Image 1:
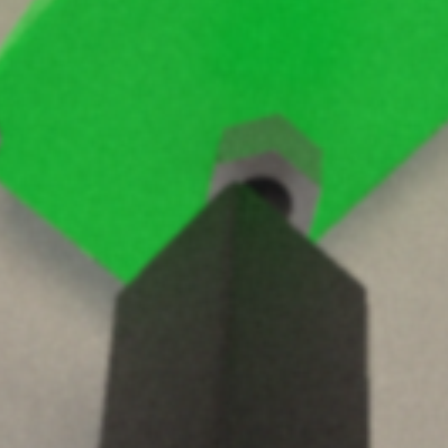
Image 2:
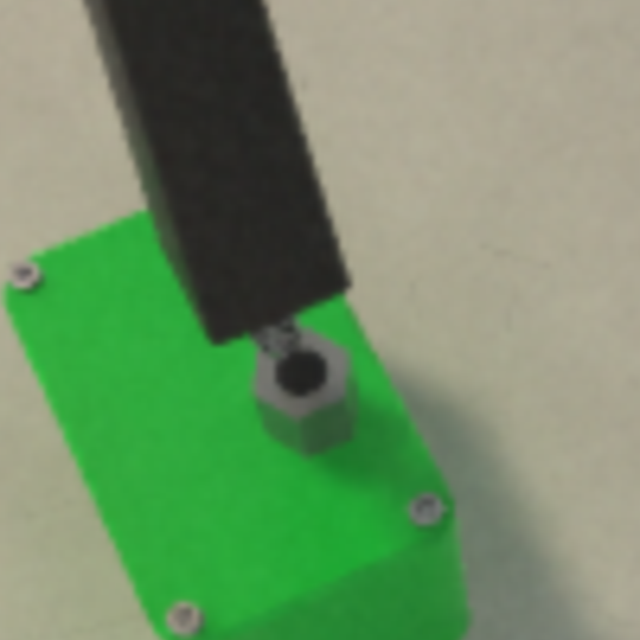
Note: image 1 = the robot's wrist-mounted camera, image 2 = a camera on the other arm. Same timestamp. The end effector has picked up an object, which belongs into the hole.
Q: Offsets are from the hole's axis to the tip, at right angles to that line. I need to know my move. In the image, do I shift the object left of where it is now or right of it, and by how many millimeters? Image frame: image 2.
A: Right of it, 2.0 mm

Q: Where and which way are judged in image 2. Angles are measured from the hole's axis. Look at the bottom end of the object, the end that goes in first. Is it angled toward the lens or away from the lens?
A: toward

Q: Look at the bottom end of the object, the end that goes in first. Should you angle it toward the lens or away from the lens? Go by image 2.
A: away

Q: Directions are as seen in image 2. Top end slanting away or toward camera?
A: away
